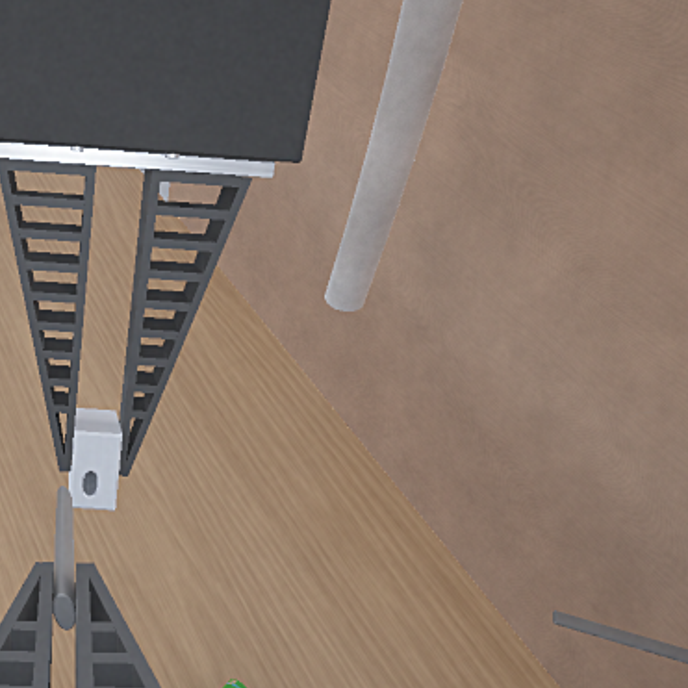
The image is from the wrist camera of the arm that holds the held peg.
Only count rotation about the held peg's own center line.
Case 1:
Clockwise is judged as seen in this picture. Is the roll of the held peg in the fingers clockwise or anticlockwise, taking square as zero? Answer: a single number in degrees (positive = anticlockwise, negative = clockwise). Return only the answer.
12

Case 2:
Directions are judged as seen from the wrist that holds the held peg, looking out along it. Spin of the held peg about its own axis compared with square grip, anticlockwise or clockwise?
anticlockwise
